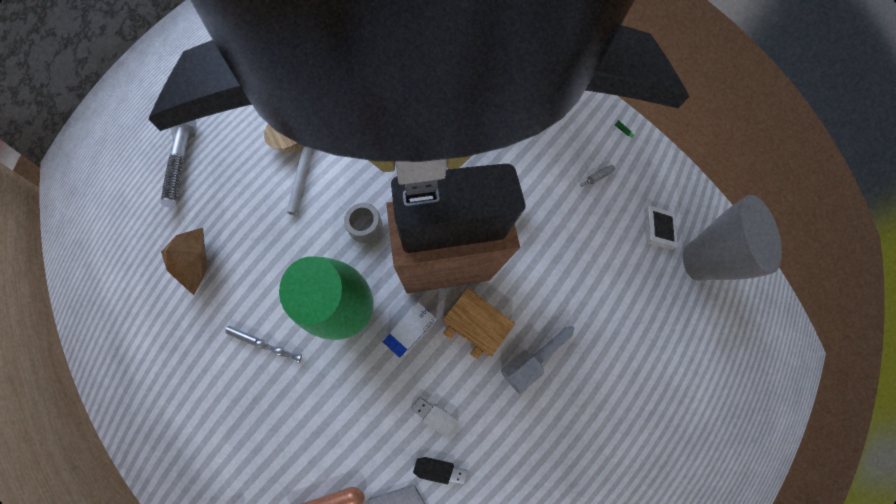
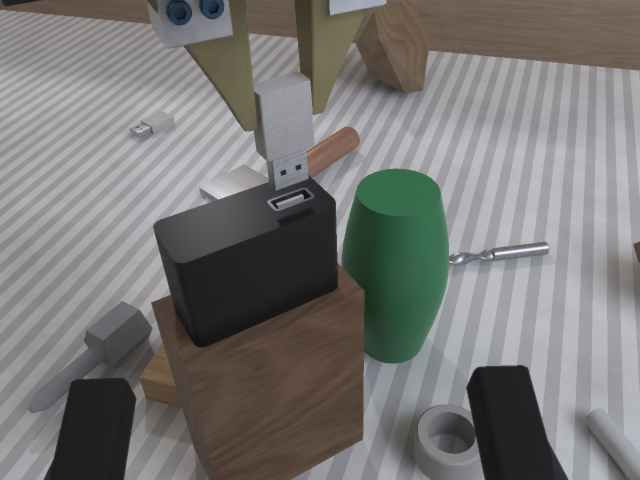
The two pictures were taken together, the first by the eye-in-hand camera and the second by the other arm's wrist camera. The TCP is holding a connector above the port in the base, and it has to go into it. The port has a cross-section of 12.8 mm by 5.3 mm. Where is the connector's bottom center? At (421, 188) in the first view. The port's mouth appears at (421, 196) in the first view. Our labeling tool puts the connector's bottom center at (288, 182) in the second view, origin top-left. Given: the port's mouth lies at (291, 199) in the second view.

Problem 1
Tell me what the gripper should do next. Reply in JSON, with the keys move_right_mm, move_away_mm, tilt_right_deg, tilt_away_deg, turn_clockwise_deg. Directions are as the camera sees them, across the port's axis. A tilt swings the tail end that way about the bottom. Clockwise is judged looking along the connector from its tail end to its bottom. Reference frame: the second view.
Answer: {"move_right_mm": 0.2, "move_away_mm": 0.1, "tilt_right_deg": 1, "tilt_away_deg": 0, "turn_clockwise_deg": 0}
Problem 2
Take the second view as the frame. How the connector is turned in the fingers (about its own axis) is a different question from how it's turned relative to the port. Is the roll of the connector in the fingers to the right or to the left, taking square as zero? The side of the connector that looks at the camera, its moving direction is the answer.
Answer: Right
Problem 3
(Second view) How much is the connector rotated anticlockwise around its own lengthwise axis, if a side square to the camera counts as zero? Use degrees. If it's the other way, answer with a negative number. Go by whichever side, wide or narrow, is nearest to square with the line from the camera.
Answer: +25
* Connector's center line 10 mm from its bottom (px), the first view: (420, 175)
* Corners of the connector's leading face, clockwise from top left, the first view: (405, 185), (435, 181), (437, 191), (406, 195)
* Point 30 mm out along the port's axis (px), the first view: (419, 156)
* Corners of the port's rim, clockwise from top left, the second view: (269, 201), (304, 189), (312, 196), (277, 209)
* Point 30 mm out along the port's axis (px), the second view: (283, 115)
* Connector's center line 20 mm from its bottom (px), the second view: (283, 125)
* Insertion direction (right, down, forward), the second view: [0.04, 0.78, 0.63]
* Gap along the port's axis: 6.7 mm
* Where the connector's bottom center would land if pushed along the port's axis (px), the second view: (290, 199)
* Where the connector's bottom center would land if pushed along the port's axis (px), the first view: (421, 195)
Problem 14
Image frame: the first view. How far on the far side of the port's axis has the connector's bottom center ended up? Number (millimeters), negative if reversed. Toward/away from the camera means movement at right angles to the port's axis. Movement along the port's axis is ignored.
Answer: 0.0
